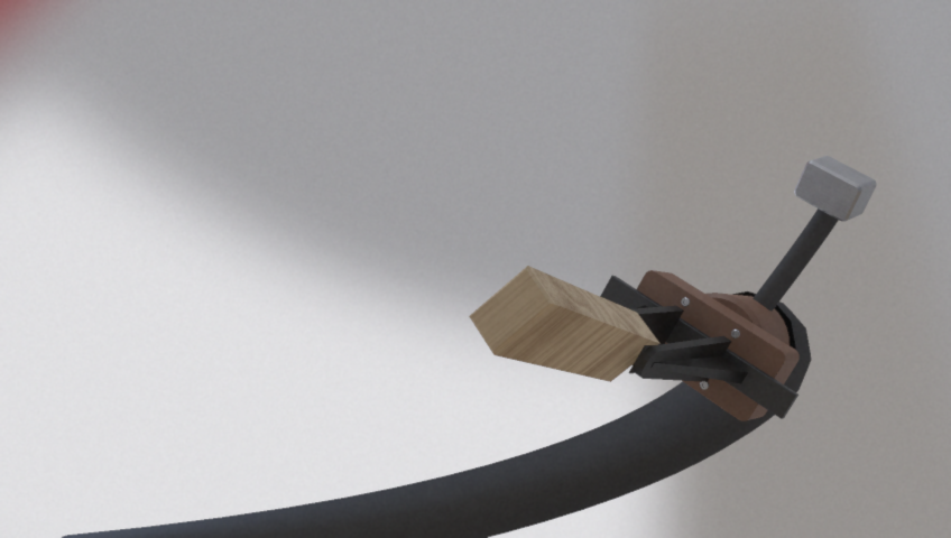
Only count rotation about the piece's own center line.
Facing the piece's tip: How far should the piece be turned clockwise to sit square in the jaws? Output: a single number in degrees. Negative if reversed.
-19

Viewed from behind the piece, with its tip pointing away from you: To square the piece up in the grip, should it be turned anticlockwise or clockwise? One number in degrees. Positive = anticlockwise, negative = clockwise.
-19
